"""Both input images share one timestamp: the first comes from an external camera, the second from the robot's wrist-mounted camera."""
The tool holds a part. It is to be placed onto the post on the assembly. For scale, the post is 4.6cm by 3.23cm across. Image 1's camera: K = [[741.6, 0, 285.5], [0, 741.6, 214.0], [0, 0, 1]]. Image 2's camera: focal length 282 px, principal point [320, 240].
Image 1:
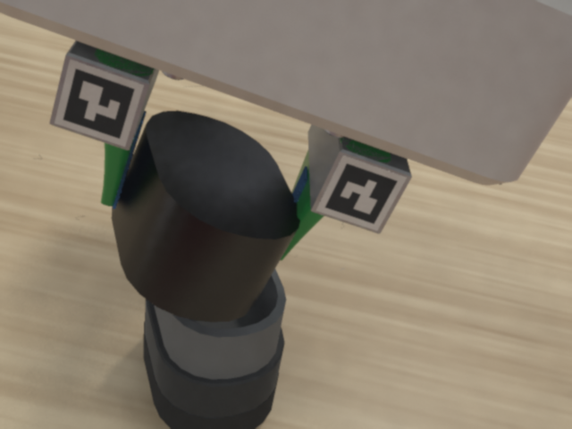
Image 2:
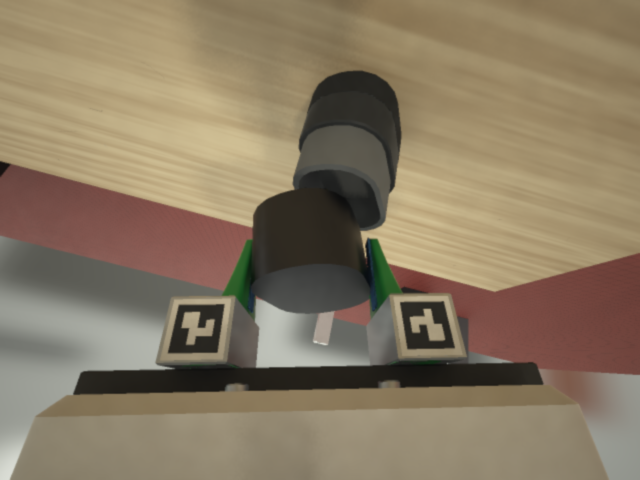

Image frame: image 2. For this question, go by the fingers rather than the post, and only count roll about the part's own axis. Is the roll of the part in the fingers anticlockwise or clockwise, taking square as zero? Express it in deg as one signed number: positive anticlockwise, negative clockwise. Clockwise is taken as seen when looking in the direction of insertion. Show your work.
Across its leading end, its midline runs from [269, 239] to [355, 217]
Square in the fingers, that would run from [264, 231] to [356, 225]
So it's rolled about 19° anticlockwise
Answer: 19
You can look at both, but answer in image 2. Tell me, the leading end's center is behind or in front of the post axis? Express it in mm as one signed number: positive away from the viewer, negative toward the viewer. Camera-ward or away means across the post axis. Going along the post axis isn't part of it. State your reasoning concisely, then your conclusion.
Image 2: leading end at [310, 228], post at [341, 203]
Image 1: leading end at [183, 251], post at [218, 273]
Let g be the gap along the axis, d the offset away from image 2's camera, and s the offset to the right in image 2
s ≈ -9.3 mm
In image 2 it looks 12.1 mm out along the axis: 0.86 g + 0.52 d + 0.03 s = 12.1
In image 1 it looks 4.6 mm out along the axis: 0.72 g - 0.69 d - 0.07 s = 4.6
Solving: g = 10.9 mm, d = 5.7 mm
Answer: 5.7
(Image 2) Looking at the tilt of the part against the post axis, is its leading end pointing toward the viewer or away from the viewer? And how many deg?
8° away
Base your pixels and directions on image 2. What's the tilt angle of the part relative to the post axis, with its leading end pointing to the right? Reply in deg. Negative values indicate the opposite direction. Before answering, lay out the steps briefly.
Leading end at [310, 228]
20 mm back along its center line: [314, 275]
If it were straight, that would be at [298, 276]
The difference has a component of 15.8 px to the right
At about 2.76 px/mm, that's 15.8 / 2.76 = 5.7 mm
Its rear end leans asin(5.7 / 20) = 17° that way, so its leading end points to the left
Answer: -17
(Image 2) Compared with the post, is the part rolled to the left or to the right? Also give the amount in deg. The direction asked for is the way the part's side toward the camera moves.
1° right
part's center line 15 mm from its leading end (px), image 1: [204, 207]
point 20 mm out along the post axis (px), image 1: [225, 217]
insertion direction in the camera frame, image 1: [-0.14, 0.77, 0.62]
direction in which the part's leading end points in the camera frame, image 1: [-0.43, 0.76, 0.49]
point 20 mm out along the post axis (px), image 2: [331, 250]
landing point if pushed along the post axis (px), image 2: [316, 205]
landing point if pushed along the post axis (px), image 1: [180, 281]
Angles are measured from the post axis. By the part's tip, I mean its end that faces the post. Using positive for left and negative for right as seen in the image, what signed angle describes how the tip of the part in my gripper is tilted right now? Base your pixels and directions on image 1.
17°
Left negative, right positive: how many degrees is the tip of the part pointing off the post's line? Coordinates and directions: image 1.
-17°
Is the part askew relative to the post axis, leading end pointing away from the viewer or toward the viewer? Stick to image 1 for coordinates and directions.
toward
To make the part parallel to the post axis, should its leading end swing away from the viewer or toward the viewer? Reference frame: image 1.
away
